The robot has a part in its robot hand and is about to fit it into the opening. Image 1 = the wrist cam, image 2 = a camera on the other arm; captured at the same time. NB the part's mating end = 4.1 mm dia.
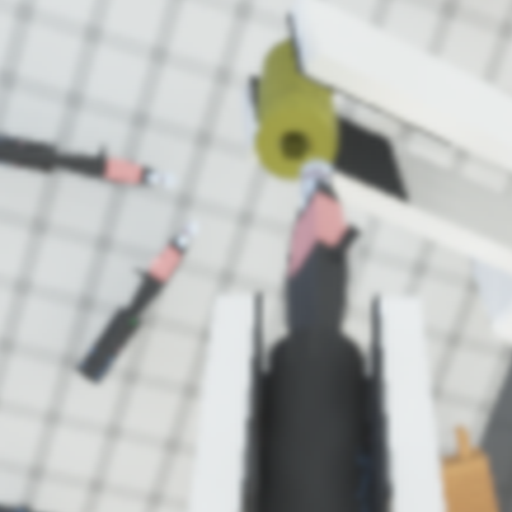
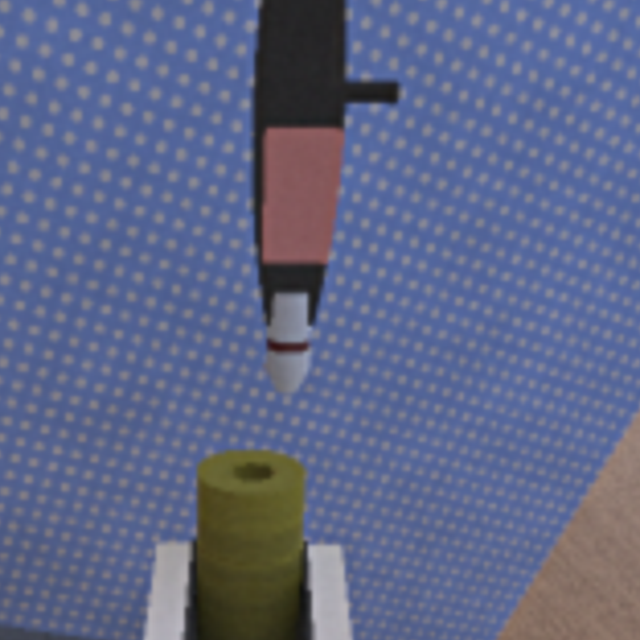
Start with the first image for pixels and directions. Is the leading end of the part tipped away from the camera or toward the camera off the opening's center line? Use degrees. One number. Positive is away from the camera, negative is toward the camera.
0.0
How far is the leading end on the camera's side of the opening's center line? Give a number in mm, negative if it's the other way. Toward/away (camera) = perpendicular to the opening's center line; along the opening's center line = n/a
+2
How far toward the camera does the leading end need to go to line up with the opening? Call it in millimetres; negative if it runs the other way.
-2
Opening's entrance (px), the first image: (294, 146)
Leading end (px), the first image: (316, 167)
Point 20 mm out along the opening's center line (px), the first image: (291, 225)
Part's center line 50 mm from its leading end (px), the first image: (315, 430)
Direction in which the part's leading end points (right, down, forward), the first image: [0.01, -0.59, 0.81]
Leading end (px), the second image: (286, 390)
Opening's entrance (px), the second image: (251, 470)
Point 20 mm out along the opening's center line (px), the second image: (257, 267)
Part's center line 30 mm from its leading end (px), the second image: (301, 33)
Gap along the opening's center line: 9 mm
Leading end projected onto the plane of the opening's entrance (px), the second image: (282, 478)
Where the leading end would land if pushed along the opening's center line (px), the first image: (317, 134)
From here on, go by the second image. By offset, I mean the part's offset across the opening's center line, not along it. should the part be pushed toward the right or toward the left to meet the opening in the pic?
toward the left
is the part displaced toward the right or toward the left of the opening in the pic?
toward the right
